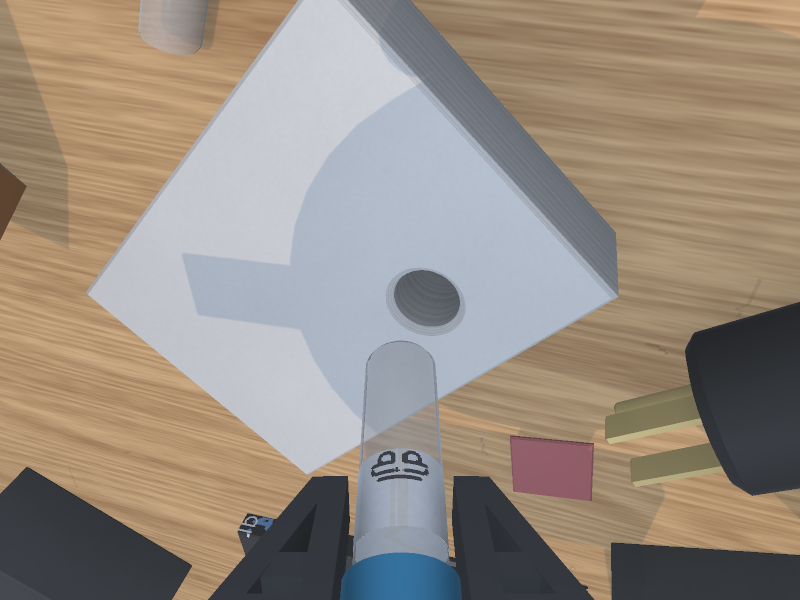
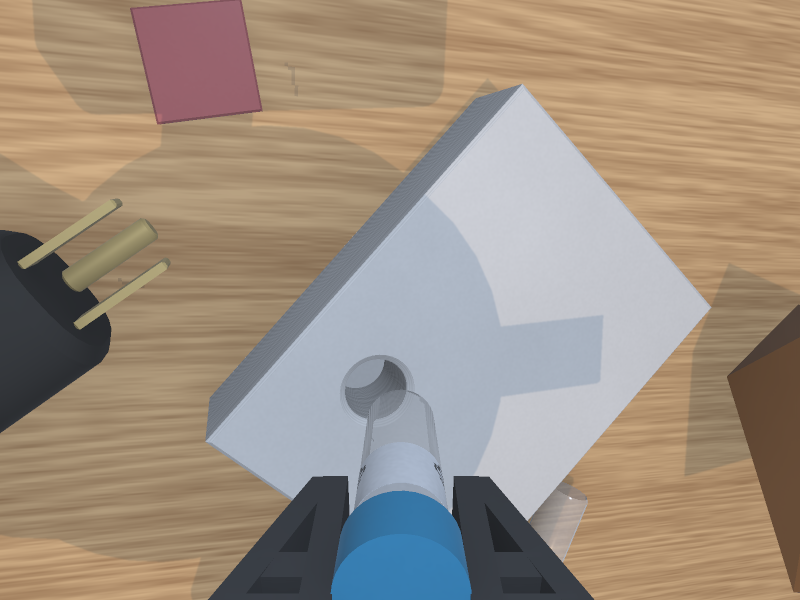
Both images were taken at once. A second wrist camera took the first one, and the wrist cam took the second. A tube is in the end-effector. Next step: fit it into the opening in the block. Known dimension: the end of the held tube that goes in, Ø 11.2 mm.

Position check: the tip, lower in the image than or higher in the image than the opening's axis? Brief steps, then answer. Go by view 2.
Tip at (400, 419), opening at (377, 391)
Gap along the axis ≈ 16.5 mm
Pushed straight in, it lands at (378, 386)
Its miss has a component of 5.0 px toward the top of the picture
Scale that way ≈ 4.86 px/mm
Offset = 5.0 / 4.86 = 1.0 mm
Final answer: Higher
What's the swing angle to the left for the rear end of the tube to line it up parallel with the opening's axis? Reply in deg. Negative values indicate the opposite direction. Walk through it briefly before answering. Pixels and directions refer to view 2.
Tip at (400, 419)
30 mm back along its center line: (400, 514)
If it were straight, that would be at (466, 514)
The difference has a component of 63.6 px to the left
At about 7.97 px/mm, that's 63.6 / 7.97 = 8.0 mm
Its rear end leans asin(8.0 / 30) = 15° that way, so its tip points to the right
Final answer: -15
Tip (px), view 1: (400, 364)
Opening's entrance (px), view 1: (424, 302)
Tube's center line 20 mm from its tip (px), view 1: (400, 464)
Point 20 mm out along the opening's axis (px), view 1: (395, 373)
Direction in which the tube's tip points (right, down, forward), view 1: [0.00, -0.59, 0.81]
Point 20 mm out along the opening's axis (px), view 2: (405, 433)
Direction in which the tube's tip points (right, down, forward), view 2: [0.00, -0.18, 0.98]
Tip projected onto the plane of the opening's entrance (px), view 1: (424, 307)
